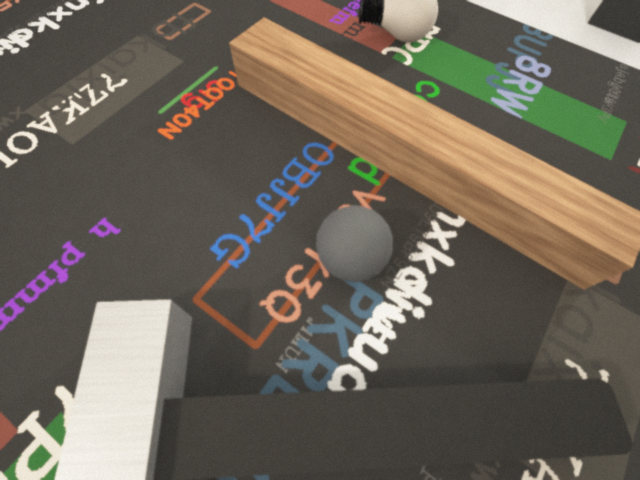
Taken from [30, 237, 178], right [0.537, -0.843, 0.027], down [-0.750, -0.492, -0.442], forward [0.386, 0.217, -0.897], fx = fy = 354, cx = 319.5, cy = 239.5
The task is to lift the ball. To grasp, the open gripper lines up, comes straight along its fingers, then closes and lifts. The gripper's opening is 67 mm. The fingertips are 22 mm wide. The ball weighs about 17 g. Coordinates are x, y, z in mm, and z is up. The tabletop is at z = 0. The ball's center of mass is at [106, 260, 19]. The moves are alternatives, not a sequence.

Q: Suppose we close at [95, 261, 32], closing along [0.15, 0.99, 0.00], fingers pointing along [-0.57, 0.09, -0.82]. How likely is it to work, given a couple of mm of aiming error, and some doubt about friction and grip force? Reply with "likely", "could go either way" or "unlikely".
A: could go either way

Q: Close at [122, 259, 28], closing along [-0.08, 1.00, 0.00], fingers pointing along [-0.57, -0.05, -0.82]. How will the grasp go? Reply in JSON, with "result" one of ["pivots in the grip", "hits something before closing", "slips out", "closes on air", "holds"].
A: {"result": "slips out"}

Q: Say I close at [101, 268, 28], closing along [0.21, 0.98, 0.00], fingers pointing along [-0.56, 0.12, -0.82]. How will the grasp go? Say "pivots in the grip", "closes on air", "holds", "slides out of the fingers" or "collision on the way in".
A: holds

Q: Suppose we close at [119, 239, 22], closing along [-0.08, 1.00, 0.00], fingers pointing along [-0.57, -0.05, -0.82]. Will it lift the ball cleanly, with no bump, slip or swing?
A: No

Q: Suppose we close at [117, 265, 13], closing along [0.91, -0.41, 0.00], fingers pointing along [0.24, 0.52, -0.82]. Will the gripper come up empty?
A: No.

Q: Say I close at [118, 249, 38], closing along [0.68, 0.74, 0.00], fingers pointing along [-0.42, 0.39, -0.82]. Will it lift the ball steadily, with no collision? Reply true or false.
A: false

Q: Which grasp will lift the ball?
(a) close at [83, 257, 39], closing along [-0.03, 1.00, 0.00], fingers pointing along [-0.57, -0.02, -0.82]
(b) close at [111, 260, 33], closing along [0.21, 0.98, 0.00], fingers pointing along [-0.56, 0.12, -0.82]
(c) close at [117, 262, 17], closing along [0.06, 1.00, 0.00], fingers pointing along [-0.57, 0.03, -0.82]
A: (c)

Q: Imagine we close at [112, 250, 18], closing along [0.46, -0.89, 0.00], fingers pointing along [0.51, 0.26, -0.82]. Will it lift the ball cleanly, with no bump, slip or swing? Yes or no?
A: Yes

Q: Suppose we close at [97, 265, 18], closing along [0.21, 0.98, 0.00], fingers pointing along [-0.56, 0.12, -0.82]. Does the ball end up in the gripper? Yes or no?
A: Yes

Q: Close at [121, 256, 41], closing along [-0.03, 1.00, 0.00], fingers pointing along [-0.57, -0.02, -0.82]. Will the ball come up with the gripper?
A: No.

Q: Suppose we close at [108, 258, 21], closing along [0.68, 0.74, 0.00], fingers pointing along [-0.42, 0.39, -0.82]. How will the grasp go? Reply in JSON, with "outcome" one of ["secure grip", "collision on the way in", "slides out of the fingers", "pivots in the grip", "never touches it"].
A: {"outcome": "secure grip"}
